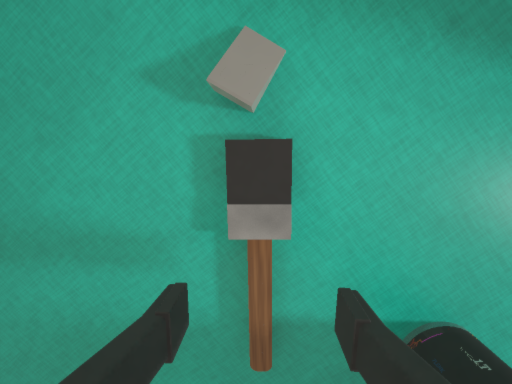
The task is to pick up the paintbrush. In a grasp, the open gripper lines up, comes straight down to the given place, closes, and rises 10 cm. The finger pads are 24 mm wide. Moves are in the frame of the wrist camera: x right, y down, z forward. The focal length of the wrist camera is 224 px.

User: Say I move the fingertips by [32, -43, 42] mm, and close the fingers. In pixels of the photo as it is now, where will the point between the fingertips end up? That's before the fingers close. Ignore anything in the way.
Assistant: [303, 219]

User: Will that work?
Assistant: No

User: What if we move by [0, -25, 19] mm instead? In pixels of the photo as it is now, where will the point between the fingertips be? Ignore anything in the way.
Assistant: [260, 252]

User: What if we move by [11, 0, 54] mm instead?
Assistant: [273, 271]

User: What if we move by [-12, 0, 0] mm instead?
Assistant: [239, 306]

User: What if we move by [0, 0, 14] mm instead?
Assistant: [260, 295]

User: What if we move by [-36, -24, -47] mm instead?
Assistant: [161, 307]

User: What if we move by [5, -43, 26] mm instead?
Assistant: [267, 223]
